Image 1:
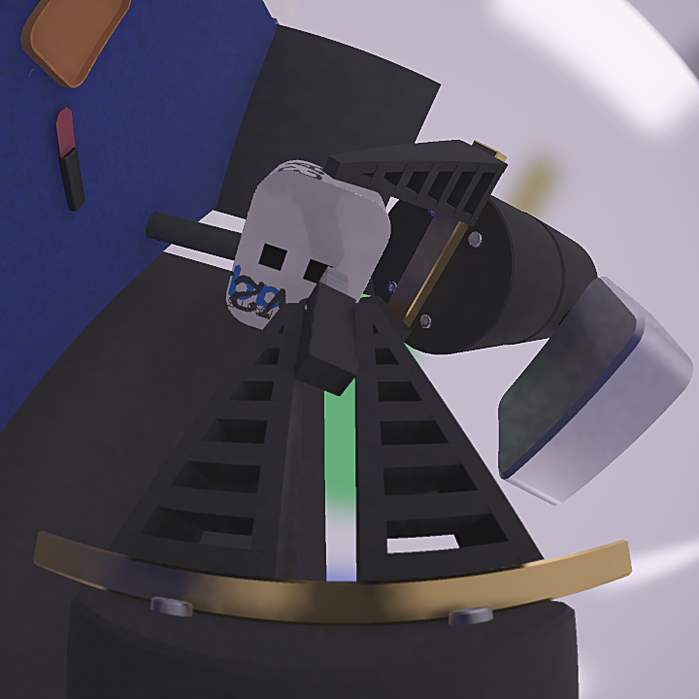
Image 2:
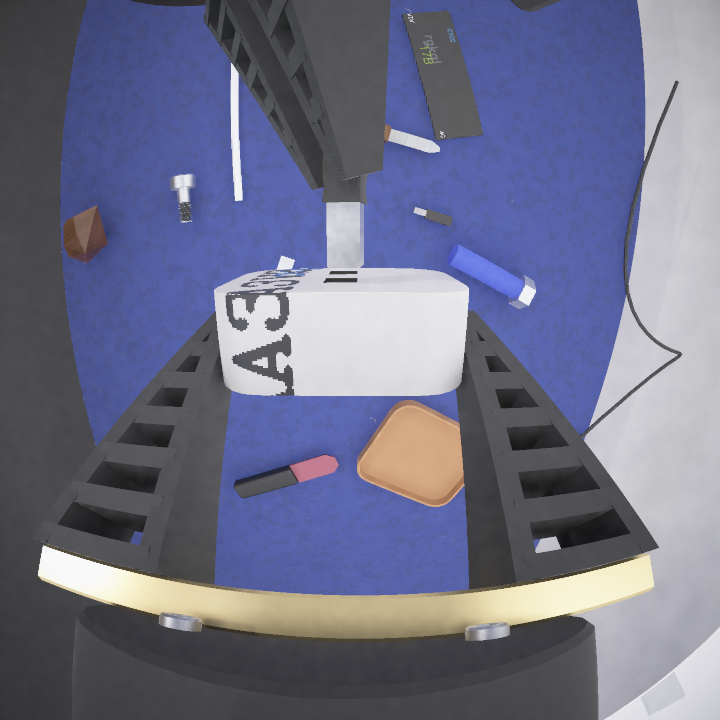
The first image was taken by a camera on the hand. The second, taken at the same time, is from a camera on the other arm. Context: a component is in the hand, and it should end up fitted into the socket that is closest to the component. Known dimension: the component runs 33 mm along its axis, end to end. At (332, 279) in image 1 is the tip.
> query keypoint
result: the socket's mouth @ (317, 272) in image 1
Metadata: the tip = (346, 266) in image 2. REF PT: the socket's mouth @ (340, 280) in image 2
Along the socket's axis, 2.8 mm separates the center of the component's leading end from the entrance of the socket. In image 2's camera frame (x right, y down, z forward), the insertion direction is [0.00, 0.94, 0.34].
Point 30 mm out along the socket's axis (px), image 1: (304, 350)
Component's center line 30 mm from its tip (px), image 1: (326, 363)
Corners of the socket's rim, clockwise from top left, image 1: (310, 259), (332, 267), (324, 286), (303, 278)
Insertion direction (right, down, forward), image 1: [0.00, -0.60, 0.80]
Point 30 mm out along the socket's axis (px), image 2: (340, 108)
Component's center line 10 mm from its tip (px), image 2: (345, 204)
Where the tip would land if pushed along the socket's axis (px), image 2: (346, 283)
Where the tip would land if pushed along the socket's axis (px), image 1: (333, 274)

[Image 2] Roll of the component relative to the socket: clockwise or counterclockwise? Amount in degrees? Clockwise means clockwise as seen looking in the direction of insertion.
Clockwise, 7 degrees

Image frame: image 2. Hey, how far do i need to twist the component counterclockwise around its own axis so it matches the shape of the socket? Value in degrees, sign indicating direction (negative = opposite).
7

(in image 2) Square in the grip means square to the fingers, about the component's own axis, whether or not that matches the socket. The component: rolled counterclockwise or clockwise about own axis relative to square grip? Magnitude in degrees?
Clockwise, 29 degrees

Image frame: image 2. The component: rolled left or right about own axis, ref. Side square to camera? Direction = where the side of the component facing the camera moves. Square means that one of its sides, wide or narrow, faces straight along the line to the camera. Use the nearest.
Left

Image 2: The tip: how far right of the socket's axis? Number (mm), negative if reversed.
0.9

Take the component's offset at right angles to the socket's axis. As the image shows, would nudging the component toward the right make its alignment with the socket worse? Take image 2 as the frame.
Yes

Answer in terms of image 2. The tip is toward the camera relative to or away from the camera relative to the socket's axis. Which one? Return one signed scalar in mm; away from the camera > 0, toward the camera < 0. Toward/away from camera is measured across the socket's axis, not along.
-3.6

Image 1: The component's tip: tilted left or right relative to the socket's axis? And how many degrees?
0 degrees
